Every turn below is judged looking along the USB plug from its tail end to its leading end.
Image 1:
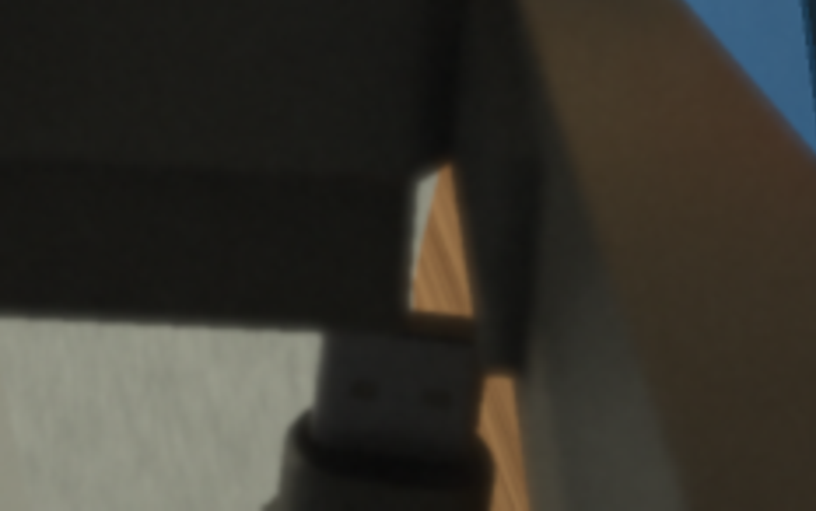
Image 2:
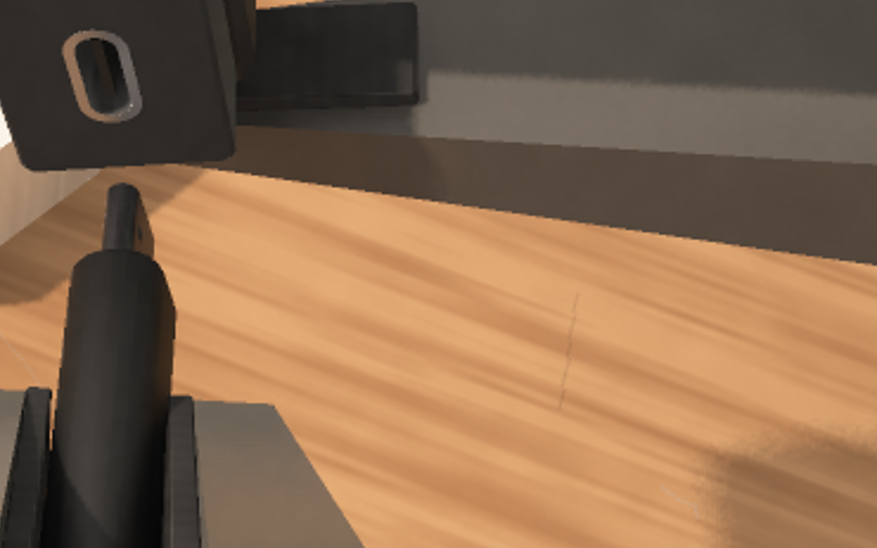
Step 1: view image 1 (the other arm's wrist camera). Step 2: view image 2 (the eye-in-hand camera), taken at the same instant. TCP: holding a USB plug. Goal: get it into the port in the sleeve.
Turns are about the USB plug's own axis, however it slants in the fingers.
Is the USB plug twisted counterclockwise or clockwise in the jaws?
counterclockwise
